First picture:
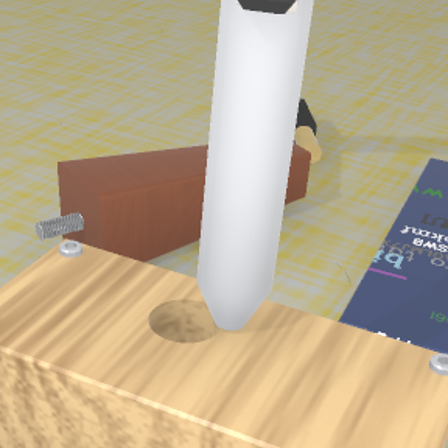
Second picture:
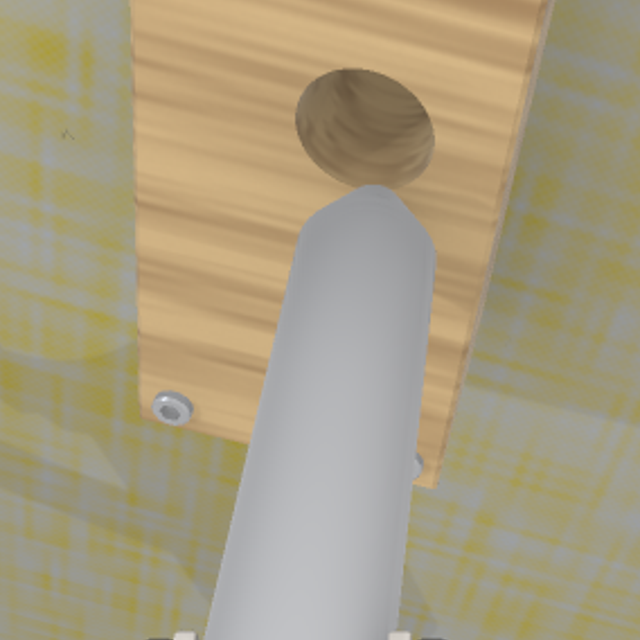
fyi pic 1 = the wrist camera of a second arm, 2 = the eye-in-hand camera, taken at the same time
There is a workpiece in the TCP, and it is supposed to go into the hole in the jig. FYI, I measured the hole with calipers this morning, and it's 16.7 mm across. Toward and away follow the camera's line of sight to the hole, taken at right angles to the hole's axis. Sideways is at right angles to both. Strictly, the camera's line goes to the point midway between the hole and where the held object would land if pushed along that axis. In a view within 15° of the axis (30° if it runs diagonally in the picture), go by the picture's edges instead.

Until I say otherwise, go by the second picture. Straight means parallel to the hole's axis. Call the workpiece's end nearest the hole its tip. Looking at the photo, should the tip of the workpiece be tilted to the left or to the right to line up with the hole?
To the right.
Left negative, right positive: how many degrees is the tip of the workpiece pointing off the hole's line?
-7°
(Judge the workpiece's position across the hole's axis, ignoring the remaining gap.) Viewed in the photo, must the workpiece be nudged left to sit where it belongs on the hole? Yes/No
Yes
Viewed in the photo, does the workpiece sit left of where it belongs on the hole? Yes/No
No
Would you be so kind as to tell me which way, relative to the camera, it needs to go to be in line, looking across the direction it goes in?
Toward the camera
